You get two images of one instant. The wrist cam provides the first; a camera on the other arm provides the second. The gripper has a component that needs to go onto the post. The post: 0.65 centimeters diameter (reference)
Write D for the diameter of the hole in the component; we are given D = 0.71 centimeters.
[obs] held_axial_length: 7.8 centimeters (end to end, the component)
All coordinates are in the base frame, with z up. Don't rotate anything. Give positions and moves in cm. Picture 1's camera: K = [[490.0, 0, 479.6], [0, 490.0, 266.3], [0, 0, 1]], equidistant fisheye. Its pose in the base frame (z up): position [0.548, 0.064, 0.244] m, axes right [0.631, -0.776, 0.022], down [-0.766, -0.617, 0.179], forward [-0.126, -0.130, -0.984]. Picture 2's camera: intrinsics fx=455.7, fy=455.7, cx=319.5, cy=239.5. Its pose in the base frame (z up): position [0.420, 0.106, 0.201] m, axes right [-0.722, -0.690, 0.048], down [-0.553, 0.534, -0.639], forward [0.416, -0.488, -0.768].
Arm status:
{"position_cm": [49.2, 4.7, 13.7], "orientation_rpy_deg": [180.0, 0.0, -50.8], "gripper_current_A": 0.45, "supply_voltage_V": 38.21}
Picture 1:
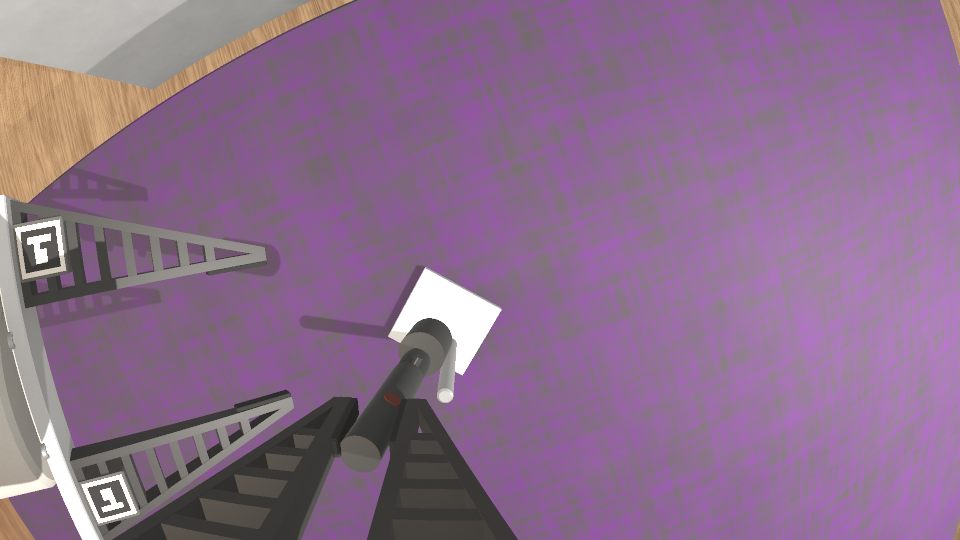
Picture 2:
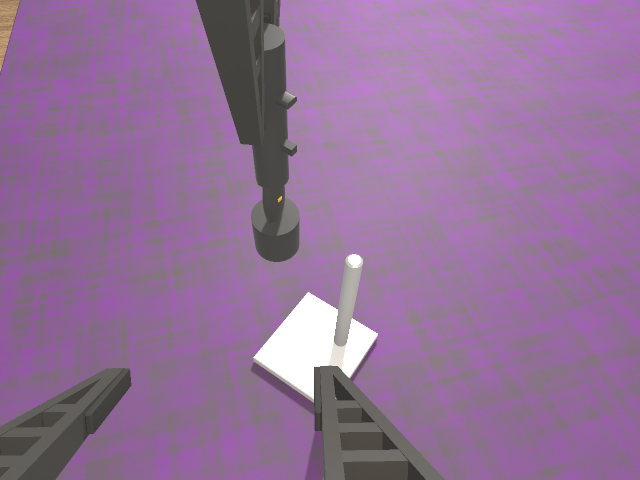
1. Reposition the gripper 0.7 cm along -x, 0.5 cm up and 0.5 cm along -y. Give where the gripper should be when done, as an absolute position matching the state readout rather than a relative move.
[48.5, 4.2, 14.2]
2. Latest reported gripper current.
0.45 A
